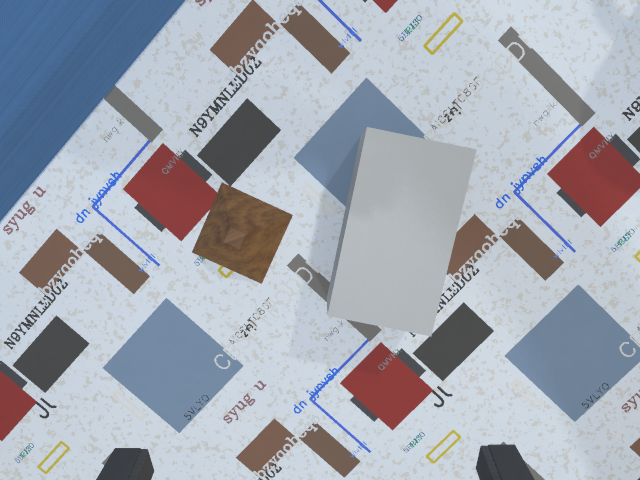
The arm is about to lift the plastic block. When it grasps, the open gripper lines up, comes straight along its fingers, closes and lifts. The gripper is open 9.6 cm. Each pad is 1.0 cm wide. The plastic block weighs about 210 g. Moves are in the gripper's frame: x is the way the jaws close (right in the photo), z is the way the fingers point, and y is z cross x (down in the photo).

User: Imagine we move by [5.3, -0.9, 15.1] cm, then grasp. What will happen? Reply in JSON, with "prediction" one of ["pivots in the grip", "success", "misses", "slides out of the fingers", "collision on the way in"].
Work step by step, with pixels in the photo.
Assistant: Open fingertips: [326, 217] and [488, 215]
Their height above the table: 1.2 cm
Way in: clear.
The fingers overlap it by 3.1 cm from their tips.
Width at the pads: 6.2 cm
Once gripped, the pads press on it about 10° from head-on.
Weight: about 210 g
Center of mass: [394, 230]
The pads can hold that.
Answer: {"prediction": "success"}
